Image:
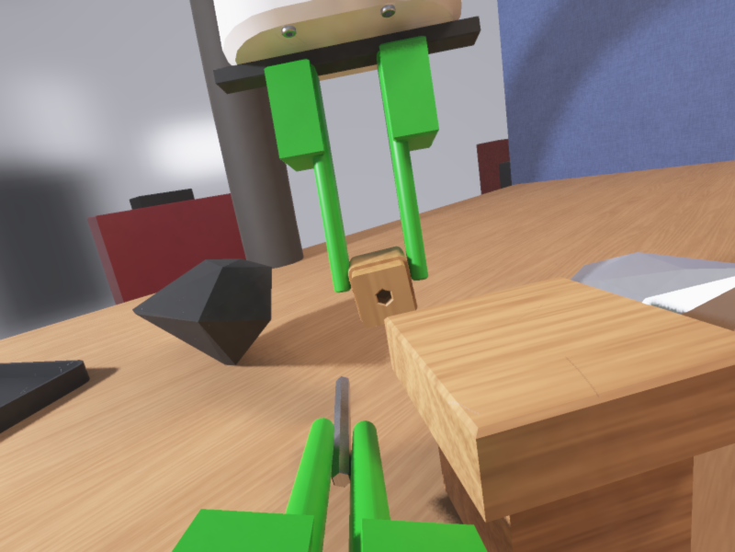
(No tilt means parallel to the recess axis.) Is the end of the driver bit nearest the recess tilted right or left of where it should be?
left
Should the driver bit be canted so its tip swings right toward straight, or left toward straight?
Right
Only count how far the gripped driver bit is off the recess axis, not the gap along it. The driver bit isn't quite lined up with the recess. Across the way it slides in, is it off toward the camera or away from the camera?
away
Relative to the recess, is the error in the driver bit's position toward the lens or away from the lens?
Away from the lens
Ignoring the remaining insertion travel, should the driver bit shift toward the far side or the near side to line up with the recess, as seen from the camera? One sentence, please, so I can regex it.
It should shift toward the near side.
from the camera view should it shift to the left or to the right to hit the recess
to the right
